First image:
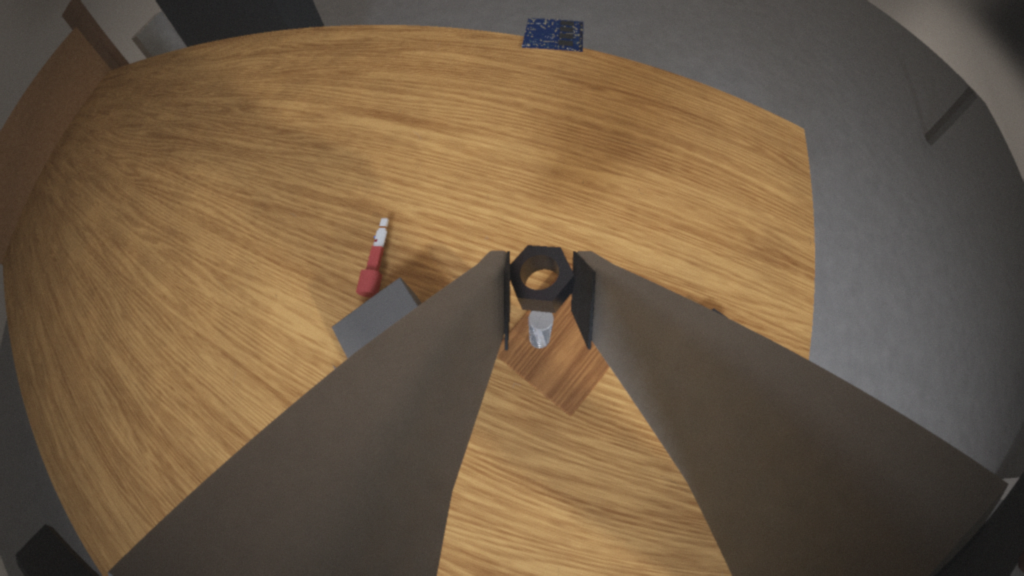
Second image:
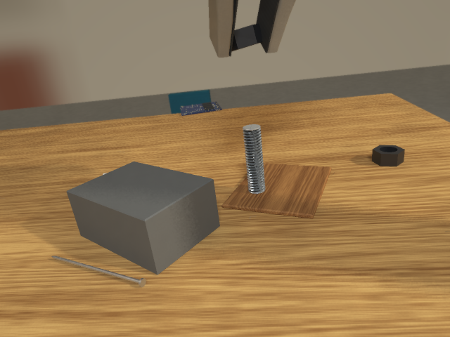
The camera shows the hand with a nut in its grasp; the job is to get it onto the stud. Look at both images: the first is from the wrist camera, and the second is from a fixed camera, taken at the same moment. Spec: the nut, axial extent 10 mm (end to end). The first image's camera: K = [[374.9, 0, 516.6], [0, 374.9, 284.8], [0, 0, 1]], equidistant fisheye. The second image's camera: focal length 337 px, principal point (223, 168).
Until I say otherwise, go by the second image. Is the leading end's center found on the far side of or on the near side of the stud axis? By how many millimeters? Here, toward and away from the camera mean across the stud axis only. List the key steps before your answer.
The second image: leading end at (245, 47), stud at (251, 126)
The first image: leading end at (543, 285), stud at (541, 318)
Let g be the gap along the axis, d the offset away from the second image's camera, and s the offset to the right in the second image
s ≈ 0.4 mm
In the second image it looks 46.1 mm out along the axis: 0.96 g + 0.27 d = 46.1
In the first image it looks 11.0 mm out along the axis: 0.26 g + 0.94 d - 0.23 s = 11.0
Solving: g = 48.5 mm, d = -1.6 mm
=> Near side, 1.6 mm
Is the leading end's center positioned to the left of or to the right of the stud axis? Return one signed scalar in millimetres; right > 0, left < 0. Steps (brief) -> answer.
Leading end at (245, 47), stud at (251, 126)
Gap along the axis ≈ 48.3 mm
Pushed straight on, it lands at (252, 127)
Its miss has a component of 0.6 px right
Scale that way ≈ 1.57 px/mm
Offset = 0.6 / 1.57 = 0.4 mm
=> 0.4
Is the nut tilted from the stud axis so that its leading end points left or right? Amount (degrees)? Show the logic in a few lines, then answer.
Leading end at (245, 47)
10 mm back along its center line: (240, 29)
If it were straight, that would be at (243, 28)
The difference has a component of 3.0 px left
At about 1.76 px/mm, that's 3.0 / 1.76 = 1.7 mm
Its rear end leans asin(1.7 / 10) = 10° that way, so its leading end points right
=> Right, 10°
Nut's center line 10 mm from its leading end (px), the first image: (539, 272)
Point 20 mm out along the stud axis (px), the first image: (542, 305)
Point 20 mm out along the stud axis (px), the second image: (248, 95)
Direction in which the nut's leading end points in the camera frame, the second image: [0.28, 0.91, 0.31]
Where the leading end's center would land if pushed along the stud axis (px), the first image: (540, 321)
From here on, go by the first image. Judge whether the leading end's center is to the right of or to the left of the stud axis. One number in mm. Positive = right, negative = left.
-0.1
